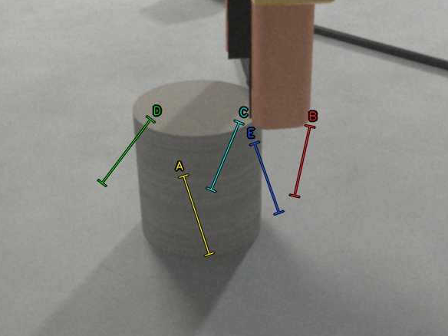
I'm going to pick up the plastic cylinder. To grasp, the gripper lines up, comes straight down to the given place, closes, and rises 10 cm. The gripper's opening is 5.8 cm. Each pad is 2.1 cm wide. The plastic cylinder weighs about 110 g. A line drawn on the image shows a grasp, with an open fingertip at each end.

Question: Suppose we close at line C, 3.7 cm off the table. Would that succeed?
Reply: Yes
